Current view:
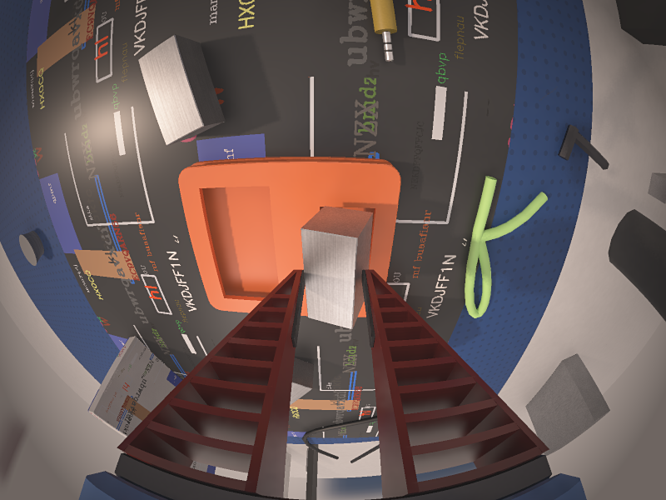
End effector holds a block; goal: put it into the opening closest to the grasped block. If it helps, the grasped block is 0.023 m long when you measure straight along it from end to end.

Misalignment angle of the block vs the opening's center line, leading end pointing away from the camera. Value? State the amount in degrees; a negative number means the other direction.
2
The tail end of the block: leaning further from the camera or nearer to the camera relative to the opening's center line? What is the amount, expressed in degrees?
2 deg nearer
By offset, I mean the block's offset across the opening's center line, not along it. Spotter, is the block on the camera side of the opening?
Yes
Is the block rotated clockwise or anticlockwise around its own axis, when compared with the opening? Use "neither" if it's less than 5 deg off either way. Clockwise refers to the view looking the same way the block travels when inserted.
neither
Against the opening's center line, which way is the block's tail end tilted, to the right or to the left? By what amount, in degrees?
20 deg left
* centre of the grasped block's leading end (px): [347, 254]
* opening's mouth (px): [345, 253]
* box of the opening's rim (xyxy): [319, 206, 375, 291]
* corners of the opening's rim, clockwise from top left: [319, 206], [375, 208], [366, 291], [320, 290]
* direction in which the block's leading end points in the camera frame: [0.34, -0.48, 0.81]
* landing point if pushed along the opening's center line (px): [346, 243]
